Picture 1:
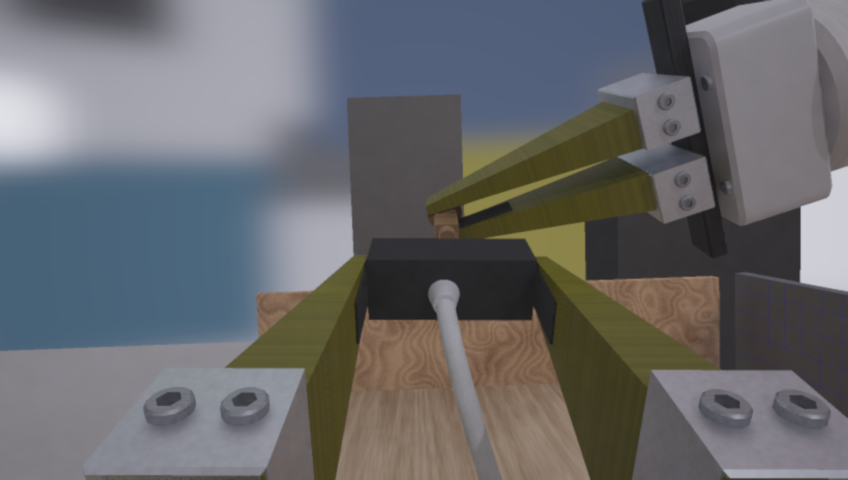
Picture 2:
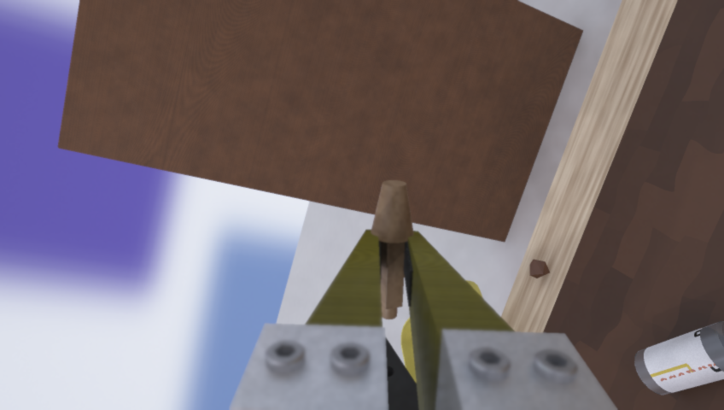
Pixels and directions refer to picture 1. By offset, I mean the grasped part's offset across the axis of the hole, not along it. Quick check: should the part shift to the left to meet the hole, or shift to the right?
It should shift to the left.
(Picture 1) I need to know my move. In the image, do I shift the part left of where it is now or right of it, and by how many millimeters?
Left of it, 3 mm
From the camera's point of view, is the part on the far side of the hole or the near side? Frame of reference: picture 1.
The near side
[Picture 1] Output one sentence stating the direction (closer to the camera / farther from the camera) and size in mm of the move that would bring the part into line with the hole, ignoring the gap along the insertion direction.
Move it 1 mm farther from the camera.
